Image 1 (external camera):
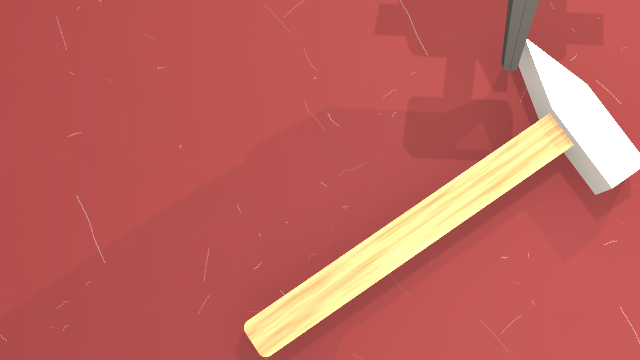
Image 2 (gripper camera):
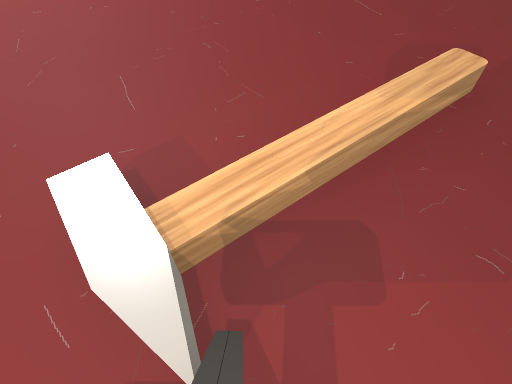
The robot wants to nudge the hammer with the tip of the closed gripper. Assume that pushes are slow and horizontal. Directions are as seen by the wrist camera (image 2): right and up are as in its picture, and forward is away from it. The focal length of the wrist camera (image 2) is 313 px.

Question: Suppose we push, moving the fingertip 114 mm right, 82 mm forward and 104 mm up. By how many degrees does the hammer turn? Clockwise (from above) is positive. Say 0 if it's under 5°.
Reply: 0
